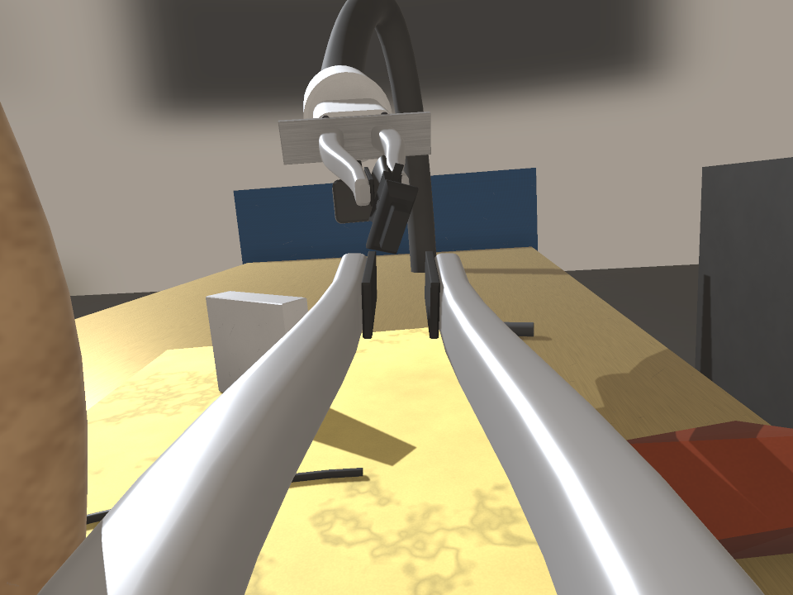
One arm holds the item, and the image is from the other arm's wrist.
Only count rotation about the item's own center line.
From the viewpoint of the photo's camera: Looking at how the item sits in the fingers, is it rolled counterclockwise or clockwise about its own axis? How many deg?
18 degrees clockwise
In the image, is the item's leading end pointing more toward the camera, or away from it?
Toward
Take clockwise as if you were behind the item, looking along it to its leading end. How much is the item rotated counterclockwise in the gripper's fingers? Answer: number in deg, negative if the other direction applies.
18
